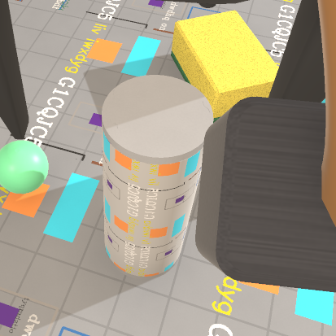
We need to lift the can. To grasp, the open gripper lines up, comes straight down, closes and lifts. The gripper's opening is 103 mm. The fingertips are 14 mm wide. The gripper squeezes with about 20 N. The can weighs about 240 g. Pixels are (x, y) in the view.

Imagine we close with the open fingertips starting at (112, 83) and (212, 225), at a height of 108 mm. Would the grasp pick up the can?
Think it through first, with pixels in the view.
Way in: clear.
The fingers overlap it by 26 mm from their tips.
Width at the pads: 52 mm
Once gripped, the pads press on it head-on.
Weight: about 240 g
Center of mass: (148, 190), 2 mm horizontally from the middle of where it's gripped
The pads can hold that.
Answer: Yes
